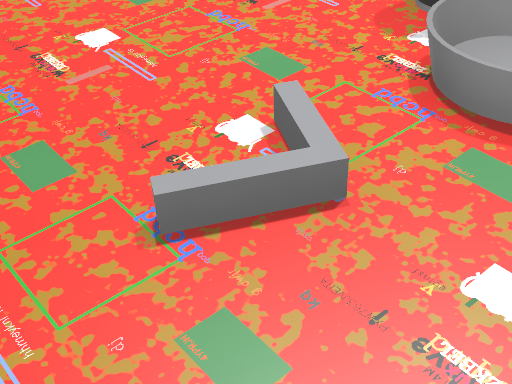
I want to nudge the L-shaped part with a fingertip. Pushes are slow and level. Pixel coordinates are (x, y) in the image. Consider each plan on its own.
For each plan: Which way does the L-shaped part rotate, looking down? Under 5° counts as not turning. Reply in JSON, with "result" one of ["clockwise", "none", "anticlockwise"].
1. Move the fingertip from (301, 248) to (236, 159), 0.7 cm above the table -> {"result": "clockwise"}
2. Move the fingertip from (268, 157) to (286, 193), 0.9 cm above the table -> {"result": "none"}
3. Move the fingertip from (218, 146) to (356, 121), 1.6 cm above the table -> {"result": "clockwise"}
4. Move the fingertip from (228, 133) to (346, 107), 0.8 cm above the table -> {"result": "clockwise"}
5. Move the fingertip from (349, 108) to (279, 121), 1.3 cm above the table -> {"result": "anticlockwise"}
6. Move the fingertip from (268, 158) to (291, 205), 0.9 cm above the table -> {"result": "none"}
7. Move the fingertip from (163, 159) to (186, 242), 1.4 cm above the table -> {"result": "anticlockwise"}
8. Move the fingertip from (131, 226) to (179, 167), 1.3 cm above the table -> {"result": "clockwise"}
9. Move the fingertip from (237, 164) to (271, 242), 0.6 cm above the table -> {"result": "anticlockwise"}
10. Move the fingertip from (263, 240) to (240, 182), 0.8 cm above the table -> {"result": "clockwise"}
